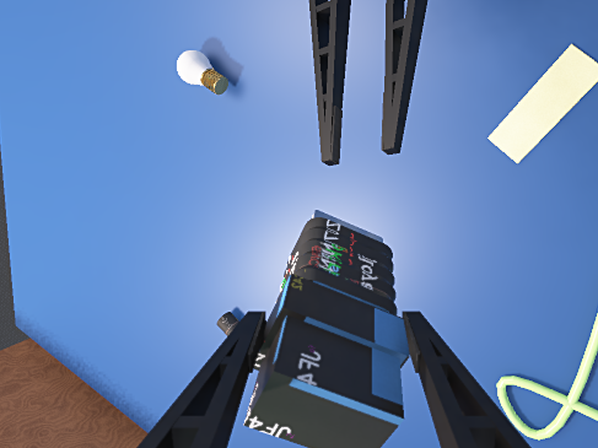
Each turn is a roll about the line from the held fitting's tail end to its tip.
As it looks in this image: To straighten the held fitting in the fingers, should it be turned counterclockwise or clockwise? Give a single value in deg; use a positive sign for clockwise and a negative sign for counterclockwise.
-24
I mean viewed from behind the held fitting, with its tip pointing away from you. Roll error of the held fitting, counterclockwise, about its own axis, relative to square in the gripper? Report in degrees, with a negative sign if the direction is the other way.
-24
